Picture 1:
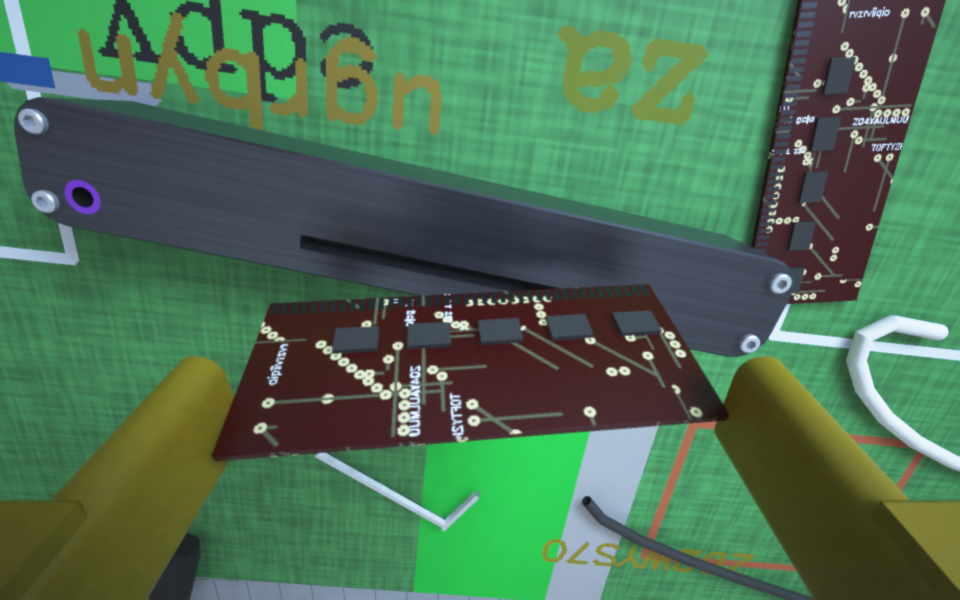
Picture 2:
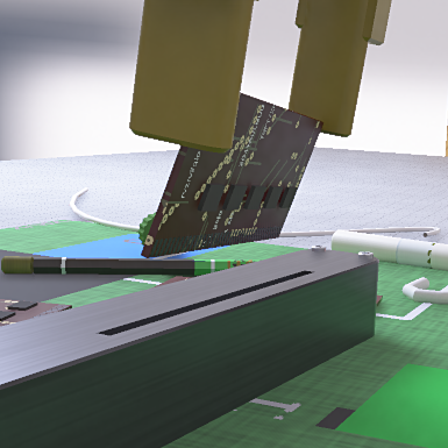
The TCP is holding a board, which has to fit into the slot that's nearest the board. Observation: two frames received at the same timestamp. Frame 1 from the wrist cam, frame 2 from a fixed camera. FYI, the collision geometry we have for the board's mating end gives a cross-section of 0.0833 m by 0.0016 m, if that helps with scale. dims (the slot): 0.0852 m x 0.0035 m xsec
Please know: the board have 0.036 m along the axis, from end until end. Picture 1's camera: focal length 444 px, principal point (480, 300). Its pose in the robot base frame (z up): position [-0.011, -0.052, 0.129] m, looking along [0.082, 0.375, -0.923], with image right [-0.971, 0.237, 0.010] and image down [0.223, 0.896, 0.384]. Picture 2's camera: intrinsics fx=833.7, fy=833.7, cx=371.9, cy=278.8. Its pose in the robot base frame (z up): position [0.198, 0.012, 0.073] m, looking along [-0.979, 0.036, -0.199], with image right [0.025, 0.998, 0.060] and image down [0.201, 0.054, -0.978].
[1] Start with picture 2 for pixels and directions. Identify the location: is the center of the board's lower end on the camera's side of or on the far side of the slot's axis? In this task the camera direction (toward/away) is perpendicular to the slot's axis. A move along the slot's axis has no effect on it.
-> camera's side
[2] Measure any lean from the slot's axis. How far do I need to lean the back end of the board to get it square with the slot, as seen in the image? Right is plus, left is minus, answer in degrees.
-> -19°
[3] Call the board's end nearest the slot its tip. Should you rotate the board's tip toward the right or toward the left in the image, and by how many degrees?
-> Toward the right, 19°
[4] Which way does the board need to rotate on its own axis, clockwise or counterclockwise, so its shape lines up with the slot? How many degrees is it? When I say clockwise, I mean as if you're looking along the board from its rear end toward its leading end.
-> clockwise, 12 deg
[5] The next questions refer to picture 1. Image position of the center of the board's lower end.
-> (466, 295)
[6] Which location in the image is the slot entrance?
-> (473, 277)
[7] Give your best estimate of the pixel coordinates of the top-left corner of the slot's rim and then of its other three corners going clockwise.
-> (301, 234), (637, 303), (632, 316), (300, 248)
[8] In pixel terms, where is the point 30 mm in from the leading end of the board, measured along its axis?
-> (480, 408)
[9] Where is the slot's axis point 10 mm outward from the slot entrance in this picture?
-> (473, 291)
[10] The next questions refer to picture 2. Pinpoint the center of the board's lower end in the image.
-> (223, 245)
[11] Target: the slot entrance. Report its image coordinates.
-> (225, 297)
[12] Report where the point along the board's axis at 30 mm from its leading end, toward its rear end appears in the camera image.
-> (268, 127)
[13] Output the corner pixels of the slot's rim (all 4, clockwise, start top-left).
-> (96, 332), (304, 270), (314, 272), (110, 335)
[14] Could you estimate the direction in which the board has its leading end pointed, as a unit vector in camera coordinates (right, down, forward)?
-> [-0.38, 0.91, 0.16]
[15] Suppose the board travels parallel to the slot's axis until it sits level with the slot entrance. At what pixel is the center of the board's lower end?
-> (222, 298)
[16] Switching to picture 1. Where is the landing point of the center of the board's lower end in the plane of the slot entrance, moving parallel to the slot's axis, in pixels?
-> (467, 275)
